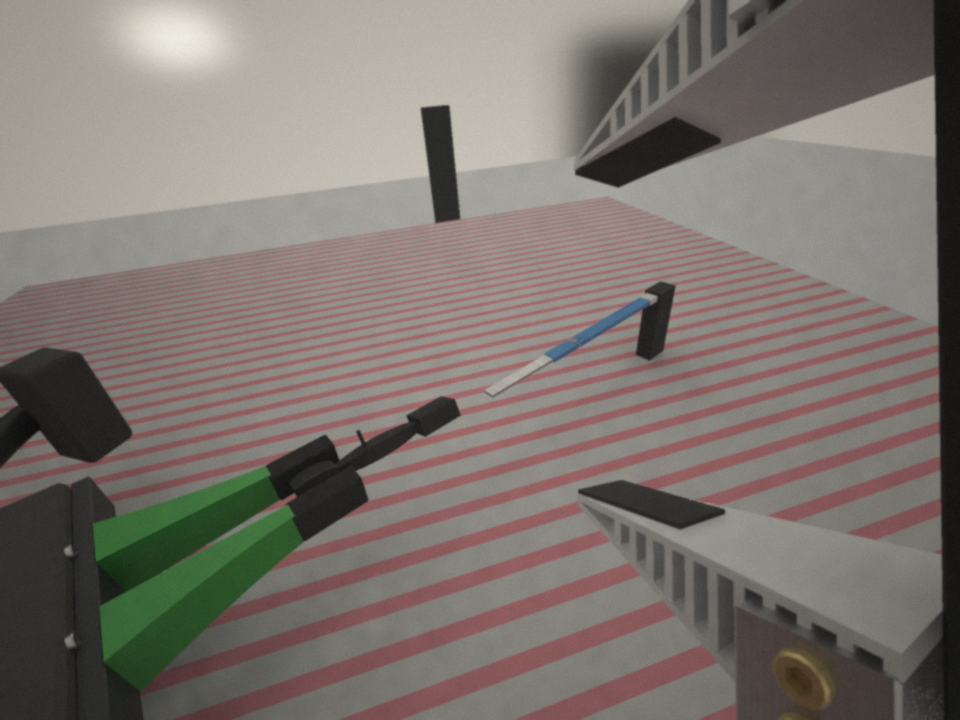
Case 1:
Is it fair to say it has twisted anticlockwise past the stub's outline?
Yes
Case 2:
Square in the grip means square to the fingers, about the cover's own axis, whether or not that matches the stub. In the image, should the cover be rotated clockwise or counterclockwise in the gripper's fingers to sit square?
clockwise
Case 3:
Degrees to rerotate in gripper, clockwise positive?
+23°
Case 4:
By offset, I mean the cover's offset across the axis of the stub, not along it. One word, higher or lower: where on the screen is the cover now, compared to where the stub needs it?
higher
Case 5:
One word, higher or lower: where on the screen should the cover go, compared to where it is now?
lower
